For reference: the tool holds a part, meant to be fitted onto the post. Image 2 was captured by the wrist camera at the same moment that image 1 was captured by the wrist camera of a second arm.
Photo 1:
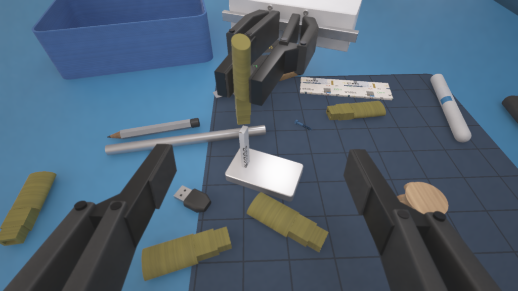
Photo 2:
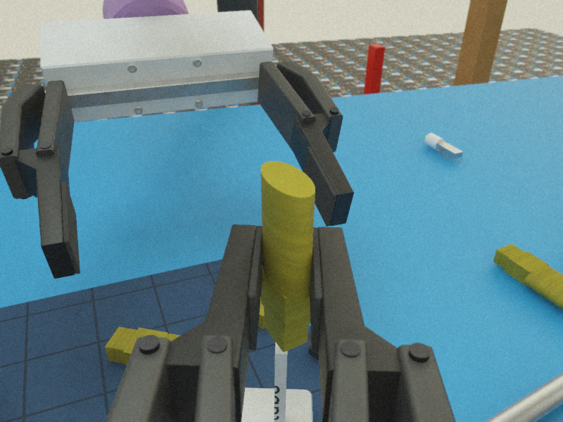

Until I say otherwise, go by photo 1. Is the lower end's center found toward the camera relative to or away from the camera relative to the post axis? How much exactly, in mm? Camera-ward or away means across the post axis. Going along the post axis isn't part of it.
away, 3 mm
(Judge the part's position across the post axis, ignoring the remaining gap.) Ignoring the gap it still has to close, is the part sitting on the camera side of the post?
No
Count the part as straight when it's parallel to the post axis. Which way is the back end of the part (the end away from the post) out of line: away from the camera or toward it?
Away from the camera
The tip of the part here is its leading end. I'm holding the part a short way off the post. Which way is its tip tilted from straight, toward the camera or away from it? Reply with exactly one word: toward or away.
toward
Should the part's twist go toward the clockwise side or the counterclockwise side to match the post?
clockwise
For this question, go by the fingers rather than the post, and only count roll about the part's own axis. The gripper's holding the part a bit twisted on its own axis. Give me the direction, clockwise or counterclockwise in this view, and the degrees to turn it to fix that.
Clockwise, 31°
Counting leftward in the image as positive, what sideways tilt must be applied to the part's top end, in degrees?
2°
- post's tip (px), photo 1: (243, 129)
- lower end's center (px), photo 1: (242, 118)
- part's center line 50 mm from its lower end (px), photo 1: (241, 59)
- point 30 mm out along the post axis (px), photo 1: (241, 99)
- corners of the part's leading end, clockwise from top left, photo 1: (235, 113), (248, 112), (250, 123), (237, 125)
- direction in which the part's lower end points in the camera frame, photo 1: [-0.02, 0.70, 0.71]
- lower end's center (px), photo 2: (285, 333)
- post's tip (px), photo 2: (281, 344)
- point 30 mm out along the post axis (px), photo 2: (282, 280)
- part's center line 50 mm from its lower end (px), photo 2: (286, 214)
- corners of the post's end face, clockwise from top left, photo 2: (275, 336), (287, 336), (287, 354), (274, 353)
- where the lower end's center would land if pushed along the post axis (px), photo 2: (285, 351)
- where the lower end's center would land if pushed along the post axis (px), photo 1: (243, 126)
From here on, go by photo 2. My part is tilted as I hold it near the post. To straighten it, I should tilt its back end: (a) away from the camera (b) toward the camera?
a
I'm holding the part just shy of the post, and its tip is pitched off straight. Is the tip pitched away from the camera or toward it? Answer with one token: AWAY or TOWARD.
AWAY
